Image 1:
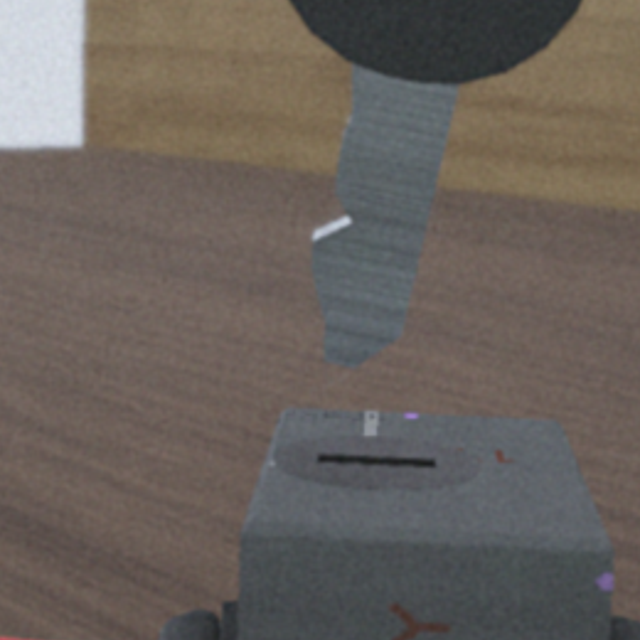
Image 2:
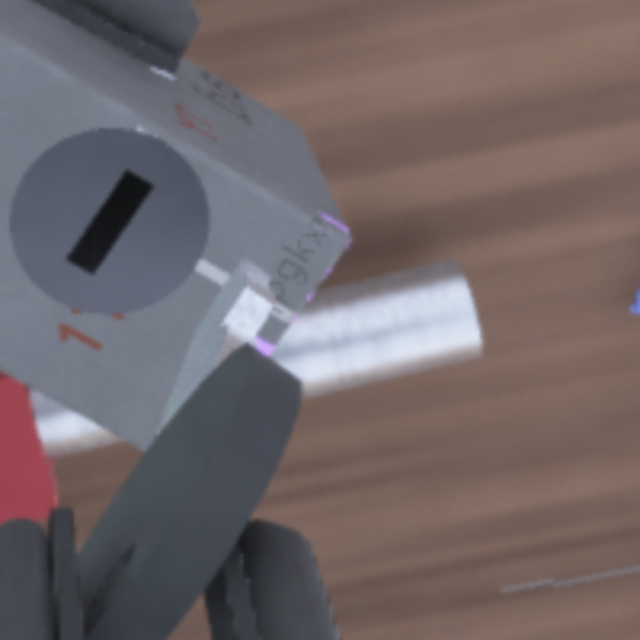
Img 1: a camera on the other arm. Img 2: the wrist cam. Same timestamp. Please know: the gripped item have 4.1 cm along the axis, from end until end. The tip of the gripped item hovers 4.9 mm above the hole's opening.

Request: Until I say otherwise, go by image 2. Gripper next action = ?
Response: Swing the gripped item's tail end 15° right, pivoting on its tip. Move the gripped item 7.9 mm left and 4.1 mm toward the camera. Then push it straight in.
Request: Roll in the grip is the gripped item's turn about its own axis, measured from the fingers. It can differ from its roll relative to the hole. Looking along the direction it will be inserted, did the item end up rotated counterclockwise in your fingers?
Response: No
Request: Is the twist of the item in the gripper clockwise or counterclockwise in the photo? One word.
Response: clockwise
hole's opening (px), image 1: (376, 461)
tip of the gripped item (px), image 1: (340, 359)
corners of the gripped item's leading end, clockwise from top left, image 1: (325, 350), (357, 356), (355, 368), (323, 361)
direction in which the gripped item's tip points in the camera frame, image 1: [-0.19, 0.92, 0.36]
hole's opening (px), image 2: (109, 222)
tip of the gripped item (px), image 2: (247, 279)
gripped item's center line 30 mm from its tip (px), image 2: (163, 522)
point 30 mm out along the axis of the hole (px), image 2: (145, 433)
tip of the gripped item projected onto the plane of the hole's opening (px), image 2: (238, 250)
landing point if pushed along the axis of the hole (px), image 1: (337, 428)
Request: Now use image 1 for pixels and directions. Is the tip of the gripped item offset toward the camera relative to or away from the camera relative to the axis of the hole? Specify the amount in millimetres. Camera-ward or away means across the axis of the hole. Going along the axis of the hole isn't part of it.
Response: away, 8.5 mm
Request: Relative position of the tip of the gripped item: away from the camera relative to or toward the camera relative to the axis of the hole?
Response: away
